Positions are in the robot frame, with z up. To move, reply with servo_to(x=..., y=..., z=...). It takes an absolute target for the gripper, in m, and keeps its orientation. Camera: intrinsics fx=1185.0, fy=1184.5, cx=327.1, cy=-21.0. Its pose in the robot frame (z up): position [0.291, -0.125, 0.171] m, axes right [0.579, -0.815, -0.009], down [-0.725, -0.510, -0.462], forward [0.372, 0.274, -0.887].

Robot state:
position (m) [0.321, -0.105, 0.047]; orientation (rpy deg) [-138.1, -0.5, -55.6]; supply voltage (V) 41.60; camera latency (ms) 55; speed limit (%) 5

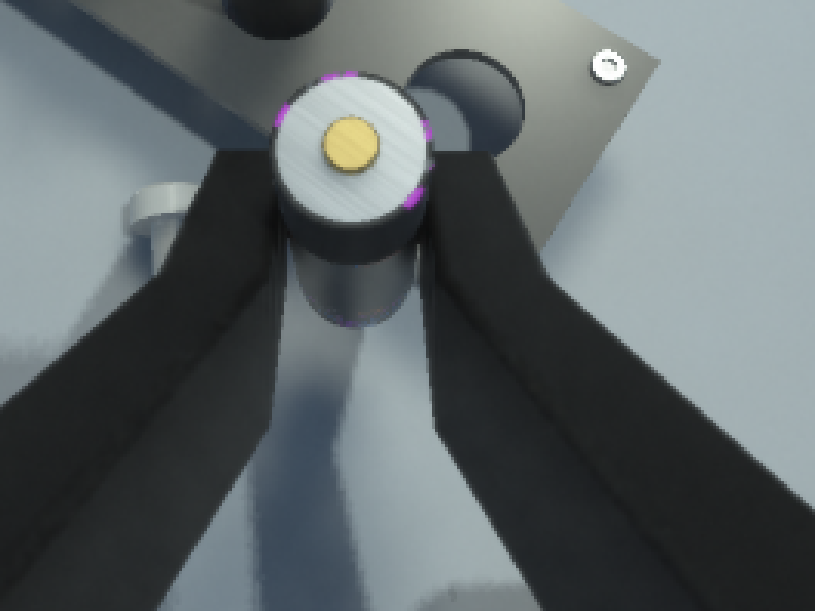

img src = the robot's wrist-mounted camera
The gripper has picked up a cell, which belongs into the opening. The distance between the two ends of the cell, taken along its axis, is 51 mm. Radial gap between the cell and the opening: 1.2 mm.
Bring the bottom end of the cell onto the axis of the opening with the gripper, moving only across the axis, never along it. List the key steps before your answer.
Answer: Now at [0.321, -0.105, 0.047]
Move by [0.028, 0.001, 0.000]
x: 0.321 + 0.028 = 0.349
y: -0.105 + 0.001 = -0.104
z: 0.047 + 0.000 = 0.047
Answer: servo_to(x=0.349, y=-0.104, z=0.047)
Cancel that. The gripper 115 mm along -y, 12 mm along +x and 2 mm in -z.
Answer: servo_to(x=0.333, y=-0.220, z=0.045)
